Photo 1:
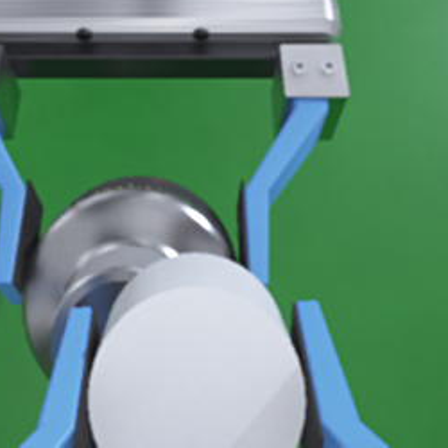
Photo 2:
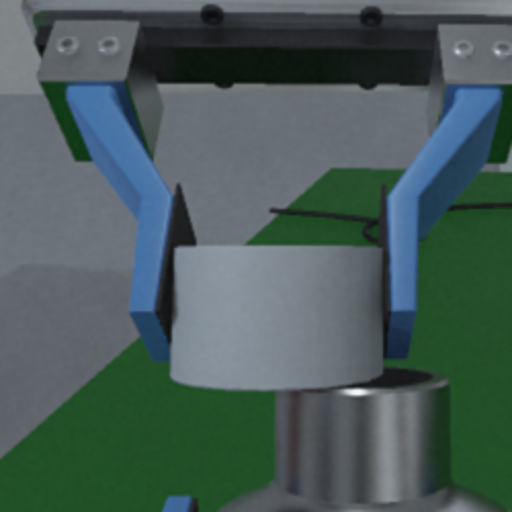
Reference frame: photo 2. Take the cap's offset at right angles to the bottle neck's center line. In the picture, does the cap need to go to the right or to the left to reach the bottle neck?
It needs to go to the right.
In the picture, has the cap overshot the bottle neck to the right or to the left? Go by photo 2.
It has overshot to the left.
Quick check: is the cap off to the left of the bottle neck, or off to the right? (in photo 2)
It's off to the left.
